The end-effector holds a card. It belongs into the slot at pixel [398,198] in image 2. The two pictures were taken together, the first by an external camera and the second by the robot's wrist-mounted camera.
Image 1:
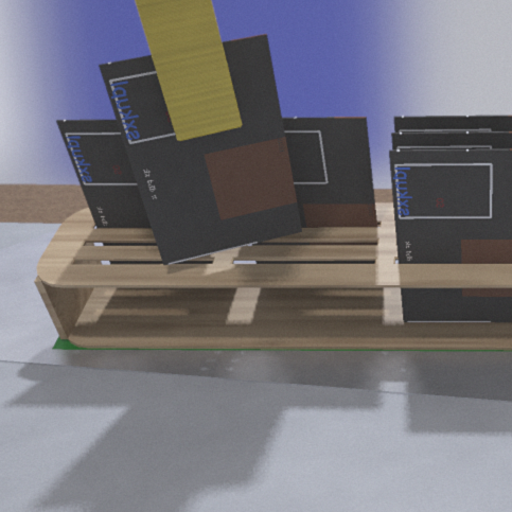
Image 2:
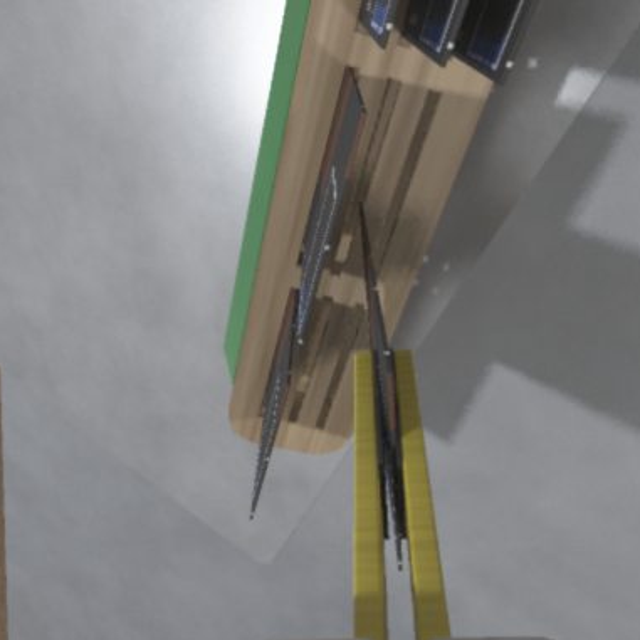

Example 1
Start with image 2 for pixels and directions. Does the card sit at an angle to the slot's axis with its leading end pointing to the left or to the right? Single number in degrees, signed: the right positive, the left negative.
0
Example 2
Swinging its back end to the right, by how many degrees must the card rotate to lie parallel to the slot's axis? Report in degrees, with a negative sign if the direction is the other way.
0
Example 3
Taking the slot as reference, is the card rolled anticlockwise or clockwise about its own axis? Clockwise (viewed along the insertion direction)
Anticlockwise
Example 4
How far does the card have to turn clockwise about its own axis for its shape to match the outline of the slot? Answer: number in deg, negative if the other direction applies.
22
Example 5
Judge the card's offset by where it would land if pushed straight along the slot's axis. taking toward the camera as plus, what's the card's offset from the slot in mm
-22 mm
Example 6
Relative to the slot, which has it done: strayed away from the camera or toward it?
away
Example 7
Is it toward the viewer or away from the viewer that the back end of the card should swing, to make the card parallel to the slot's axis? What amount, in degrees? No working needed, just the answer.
0°
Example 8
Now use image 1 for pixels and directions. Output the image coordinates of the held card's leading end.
[234, 248]
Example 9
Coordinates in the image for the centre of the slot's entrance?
[303, 260]
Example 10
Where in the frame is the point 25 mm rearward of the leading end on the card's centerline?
[221, 197]
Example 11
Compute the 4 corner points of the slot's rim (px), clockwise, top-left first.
[233, 257], [375, 257], [374, 263], [231, 263]
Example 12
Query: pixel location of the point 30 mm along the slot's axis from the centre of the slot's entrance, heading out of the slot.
[292, 199]
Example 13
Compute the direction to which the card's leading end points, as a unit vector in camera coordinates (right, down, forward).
[0.04, 0.78, 0.62]
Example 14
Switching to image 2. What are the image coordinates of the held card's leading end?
[366, 286]
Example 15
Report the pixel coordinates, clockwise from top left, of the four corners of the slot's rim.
[428, 90], [440, 93], [373, 284], [364, 282]
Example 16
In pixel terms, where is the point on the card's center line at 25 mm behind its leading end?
[372, 326]
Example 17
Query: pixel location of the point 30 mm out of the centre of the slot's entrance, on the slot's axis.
[411, 236]
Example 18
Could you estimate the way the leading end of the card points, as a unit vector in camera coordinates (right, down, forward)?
[0.01, -0.62, 0.79]
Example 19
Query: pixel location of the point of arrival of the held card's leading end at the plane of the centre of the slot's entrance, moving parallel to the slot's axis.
[365, 278]
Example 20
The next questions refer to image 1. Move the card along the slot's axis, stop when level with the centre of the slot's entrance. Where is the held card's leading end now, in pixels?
[236, 257]
